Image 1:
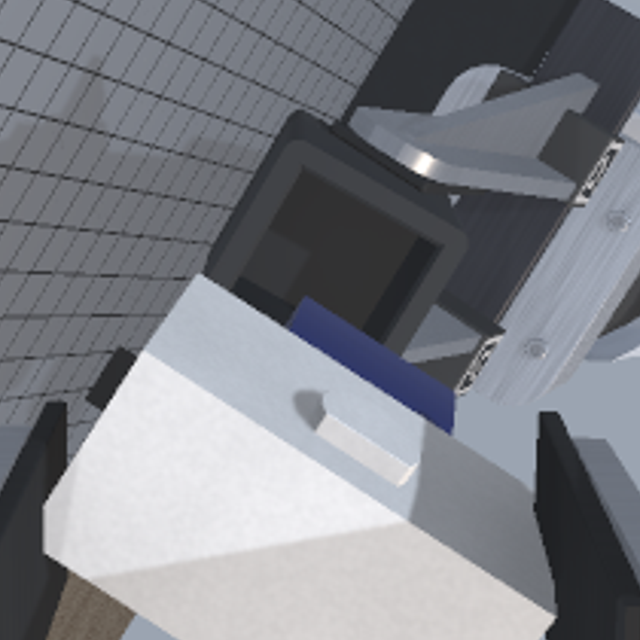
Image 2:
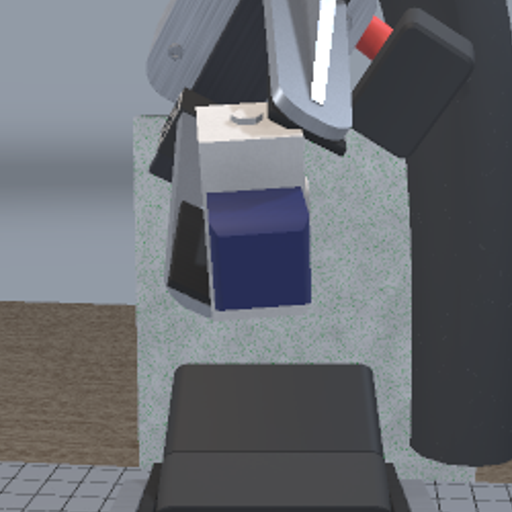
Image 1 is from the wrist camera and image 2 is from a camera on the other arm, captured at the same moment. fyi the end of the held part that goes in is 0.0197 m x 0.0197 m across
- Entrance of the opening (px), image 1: x=330, y=274
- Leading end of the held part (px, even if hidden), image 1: x=336, y=402
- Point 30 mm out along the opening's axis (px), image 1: x=333, y=336
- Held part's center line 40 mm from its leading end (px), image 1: x=286, y=569
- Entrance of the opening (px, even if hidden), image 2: x=273, y=439
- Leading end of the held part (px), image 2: x=262, y=271
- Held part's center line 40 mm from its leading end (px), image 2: x=248, y=192
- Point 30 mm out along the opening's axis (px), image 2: x=273, y=328
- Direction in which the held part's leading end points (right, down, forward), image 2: [0.09, 0.47, -0.88]
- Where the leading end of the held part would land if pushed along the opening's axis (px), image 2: x=260, y=433
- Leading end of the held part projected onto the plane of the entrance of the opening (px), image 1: x=331, y=291
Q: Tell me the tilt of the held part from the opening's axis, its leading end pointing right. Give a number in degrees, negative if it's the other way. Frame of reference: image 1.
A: 7
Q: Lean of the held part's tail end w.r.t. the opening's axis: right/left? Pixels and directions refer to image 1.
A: Left
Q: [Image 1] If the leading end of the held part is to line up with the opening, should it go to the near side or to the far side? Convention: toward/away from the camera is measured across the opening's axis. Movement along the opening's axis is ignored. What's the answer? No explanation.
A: Near side
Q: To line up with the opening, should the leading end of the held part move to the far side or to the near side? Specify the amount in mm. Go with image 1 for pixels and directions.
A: Near side, 2.5 mm
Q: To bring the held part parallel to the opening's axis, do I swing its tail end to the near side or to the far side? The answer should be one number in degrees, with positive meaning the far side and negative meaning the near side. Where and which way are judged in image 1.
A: -1
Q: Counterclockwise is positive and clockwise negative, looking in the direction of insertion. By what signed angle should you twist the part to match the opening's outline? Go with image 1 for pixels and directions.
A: +2°
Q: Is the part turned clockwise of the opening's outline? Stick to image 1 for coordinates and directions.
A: Yes.
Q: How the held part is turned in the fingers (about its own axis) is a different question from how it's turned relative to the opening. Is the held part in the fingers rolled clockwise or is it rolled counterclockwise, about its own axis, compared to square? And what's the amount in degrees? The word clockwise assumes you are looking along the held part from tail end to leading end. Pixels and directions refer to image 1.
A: Clockwise, 31°
